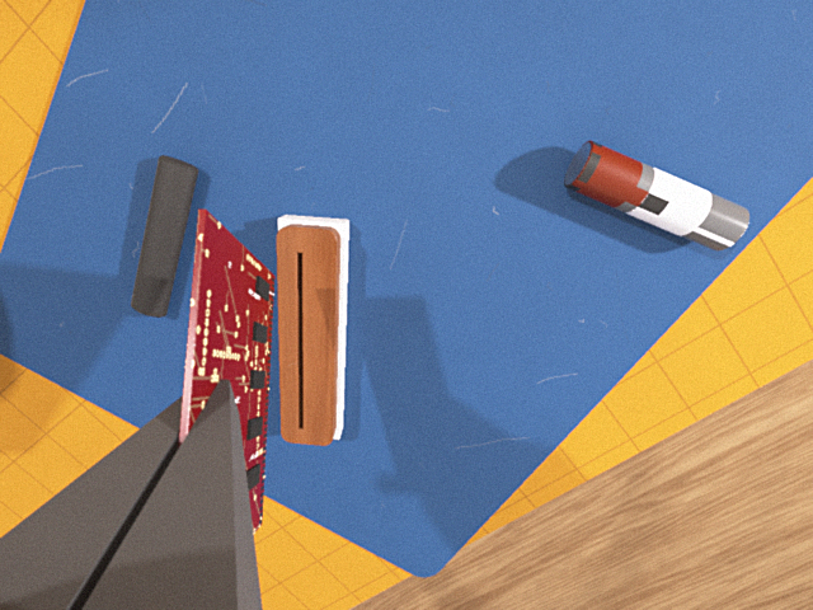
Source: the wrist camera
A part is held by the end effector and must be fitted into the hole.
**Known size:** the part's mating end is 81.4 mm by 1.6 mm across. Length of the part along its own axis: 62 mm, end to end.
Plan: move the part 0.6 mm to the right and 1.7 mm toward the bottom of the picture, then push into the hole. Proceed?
No. Swing the part's tail end 5 deg to the left and 29 deg toward the bottom of the picture, pivoting on its leading end. Twist it 4 deg clockwise, as seen from its tail end. Then make that move, and guide it straight in.

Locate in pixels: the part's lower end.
(266, 393)

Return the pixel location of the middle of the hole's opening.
(300, 347)

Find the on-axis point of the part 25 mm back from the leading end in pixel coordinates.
(243, 396)

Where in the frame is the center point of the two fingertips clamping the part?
(222, 394)

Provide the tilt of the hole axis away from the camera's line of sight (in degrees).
29

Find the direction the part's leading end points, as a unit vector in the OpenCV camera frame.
[-0.03, 0.18, 0.98]

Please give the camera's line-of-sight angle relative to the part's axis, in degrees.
14

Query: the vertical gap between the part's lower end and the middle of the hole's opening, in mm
40.1

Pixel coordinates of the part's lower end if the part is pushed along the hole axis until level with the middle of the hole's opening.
(298, 344)
